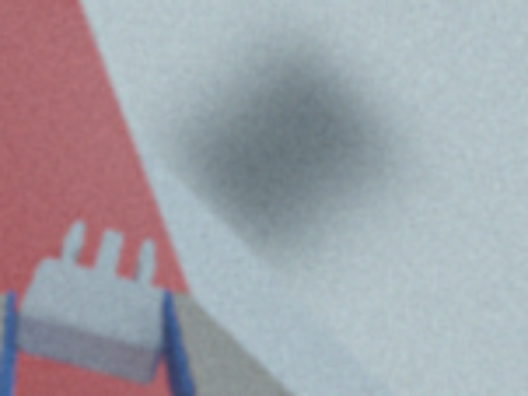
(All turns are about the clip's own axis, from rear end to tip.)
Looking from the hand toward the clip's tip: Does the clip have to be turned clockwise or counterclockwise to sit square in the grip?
counterclockwise
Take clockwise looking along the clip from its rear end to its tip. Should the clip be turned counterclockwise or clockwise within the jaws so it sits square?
counterclockwise
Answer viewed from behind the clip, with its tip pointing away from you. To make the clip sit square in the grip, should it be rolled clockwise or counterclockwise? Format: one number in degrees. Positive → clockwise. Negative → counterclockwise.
-14
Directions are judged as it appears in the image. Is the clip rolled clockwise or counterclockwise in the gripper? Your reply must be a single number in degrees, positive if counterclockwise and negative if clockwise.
-14
